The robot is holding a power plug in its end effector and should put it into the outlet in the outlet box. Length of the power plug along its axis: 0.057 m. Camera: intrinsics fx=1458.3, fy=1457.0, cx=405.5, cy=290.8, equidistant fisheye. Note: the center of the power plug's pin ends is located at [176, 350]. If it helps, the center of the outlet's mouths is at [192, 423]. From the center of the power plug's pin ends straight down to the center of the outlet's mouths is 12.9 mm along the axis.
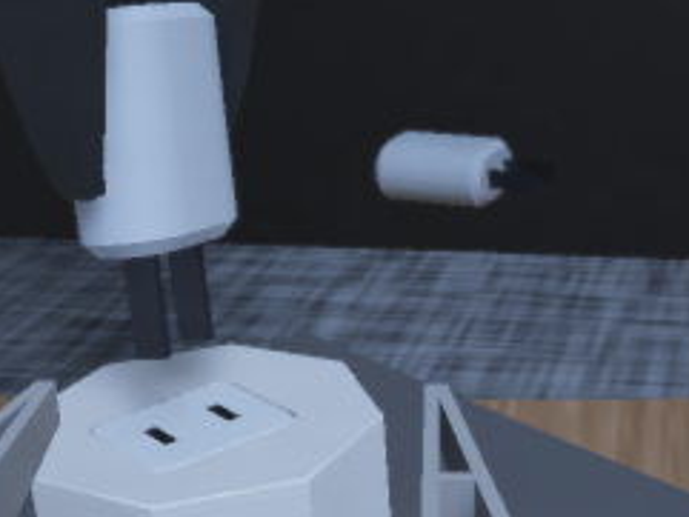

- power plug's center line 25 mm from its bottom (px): [156, 202]
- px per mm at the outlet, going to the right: 5.9
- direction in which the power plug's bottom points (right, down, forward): [0.10, 0.98, 0.17]
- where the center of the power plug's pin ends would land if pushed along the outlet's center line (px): [184, 419]
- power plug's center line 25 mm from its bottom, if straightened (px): [159, 207]
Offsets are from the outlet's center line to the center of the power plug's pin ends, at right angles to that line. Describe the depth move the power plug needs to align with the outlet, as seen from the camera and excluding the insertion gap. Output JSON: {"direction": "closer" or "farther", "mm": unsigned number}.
{"direction": "closer", "mm": 2}
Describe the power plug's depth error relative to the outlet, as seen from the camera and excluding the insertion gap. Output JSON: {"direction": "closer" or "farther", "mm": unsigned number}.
{"direction": "farther", "mm": 2}
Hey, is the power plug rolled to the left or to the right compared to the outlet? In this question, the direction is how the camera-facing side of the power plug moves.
right
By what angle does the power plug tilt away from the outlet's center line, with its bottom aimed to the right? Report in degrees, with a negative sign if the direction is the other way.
+1
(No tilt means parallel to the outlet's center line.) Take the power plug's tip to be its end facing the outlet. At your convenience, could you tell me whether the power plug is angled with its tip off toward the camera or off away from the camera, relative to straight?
Toward
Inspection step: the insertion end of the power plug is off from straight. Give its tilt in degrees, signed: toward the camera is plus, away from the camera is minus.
11°
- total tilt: 11°
